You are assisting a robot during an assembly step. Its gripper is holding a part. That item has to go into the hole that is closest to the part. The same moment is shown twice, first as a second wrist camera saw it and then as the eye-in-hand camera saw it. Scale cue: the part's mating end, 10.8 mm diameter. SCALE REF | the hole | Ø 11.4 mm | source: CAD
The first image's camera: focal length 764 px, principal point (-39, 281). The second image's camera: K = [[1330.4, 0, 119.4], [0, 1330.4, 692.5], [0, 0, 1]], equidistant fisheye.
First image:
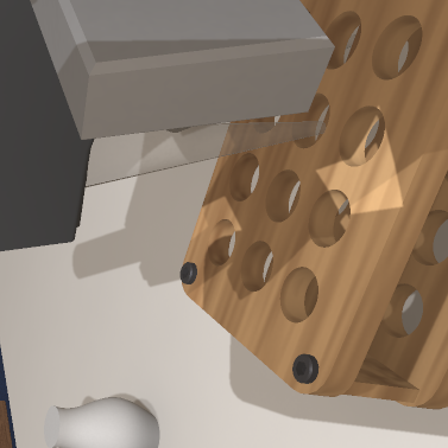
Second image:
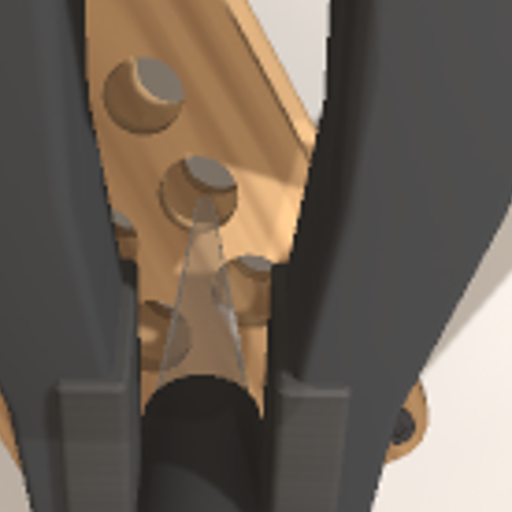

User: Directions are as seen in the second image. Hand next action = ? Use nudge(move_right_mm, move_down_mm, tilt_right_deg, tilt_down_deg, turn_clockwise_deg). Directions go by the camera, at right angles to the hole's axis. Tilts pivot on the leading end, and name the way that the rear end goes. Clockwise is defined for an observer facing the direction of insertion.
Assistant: nudge(-2.1, 1.5, -6, -17, 0)
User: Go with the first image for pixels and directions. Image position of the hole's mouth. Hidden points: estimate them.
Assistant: (361, 136)
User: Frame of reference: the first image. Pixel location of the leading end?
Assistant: (322, 127)
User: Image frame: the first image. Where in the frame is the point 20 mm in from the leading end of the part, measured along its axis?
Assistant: (215, 140)
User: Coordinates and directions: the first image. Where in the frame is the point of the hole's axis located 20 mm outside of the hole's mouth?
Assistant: (267, 116)
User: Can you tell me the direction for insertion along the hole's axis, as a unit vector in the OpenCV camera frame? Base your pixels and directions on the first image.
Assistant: [0.96, 0.14, 0.23]
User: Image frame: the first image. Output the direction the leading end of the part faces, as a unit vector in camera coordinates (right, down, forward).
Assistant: [0.99, -0.13, 0.07]
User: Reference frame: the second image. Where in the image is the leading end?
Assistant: (205, 202)
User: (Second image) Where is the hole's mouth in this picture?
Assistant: (198, 195)
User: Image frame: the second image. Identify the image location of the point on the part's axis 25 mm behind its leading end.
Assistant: (203, 308)
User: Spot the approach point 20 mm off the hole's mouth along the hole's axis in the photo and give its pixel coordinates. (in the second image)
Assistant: (180, 229)
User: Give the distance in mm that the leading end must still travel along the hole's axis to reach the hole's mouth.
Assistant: 10.3 mm
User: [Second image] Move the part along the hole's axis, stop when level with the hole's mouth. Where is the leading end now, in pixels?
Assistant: (213, 185)
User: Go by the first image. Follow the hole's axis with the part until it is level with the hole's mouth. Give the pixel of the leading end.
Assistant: (370, 137)
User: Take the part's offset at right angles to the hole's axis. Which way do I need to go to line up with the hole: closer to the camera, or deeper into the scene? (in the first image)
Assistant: Deeper into the scene.
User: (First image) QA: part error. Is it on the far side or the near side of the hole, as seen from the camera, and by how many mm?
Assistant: Near side, 2.6 mm
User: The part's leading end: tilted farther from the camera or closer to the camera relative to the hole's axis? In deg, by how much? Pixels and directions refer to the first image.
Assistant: 4° closer
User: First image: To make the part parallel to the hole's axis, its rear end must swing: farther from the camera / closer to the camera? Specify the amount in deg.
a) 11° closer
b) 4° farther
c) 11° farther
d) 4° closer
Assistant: d
